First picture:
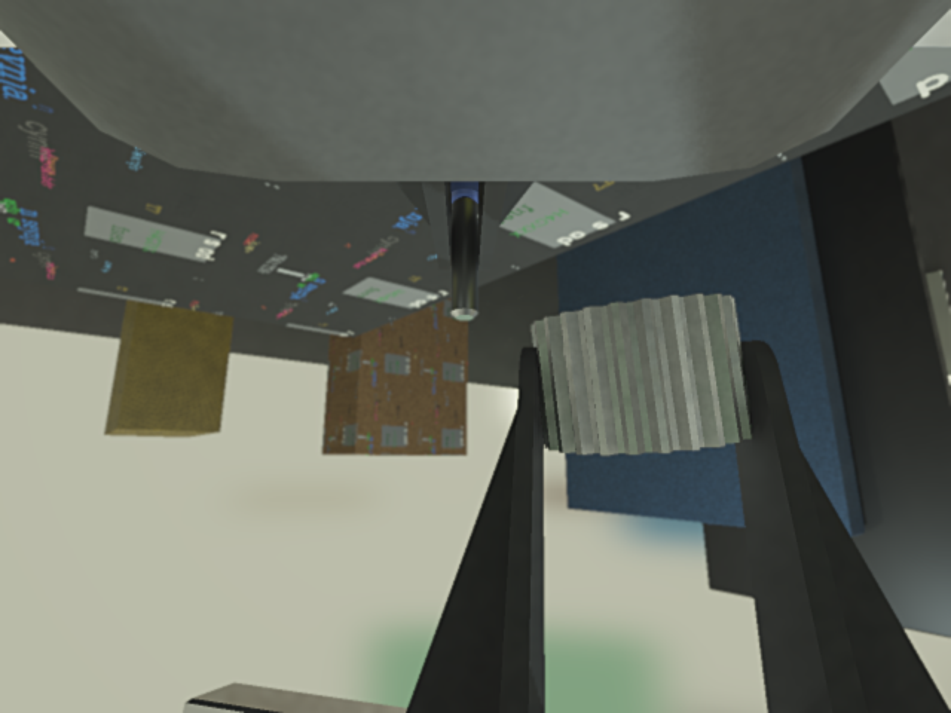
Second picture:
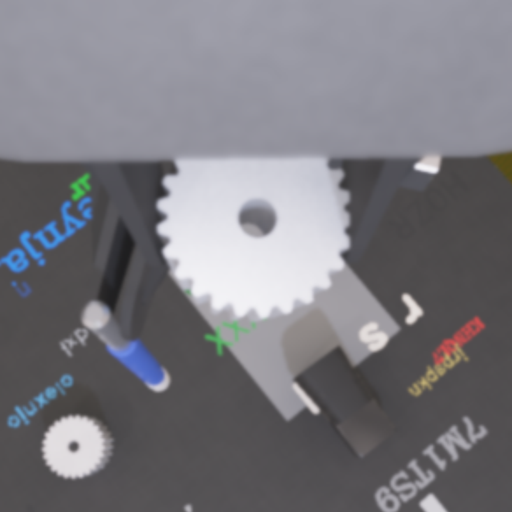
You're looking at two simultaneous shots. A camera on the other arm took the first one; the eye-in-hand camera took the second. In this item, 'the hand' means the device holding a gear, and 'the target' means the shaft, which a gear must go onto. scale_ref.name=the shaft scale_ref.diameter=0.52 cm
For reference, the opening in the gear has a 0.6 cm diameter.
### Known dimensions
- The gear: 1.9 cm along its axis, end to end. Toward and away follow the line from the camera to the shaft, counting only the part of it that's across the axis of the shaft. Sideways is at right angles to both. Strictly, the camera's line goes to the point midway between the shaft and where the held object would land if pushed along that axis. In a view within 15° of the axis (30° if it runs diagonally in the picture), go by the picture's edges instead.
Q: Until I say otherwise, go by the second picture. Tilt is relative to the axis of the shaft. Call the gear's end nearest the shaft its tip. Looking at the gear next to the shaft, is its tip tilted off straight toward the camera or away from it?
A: Its tip is tilted off away from the camera.
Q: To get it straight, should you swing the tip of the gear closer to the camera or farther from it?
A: closer
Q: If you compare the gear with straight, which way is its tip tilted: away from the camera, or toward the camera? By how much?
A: Away from the camera, 12 degrees
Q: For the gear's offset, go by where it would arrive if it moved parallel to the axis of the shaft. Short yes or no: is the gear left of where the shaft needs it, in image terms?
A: No
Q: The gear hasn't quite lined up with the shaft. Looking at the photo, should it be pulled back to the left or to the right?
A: It should be pulled back to the left.
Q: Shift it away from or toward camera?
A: Toward
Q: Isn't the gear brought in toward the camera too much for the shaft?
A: No
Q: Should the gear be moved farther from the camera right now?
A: No
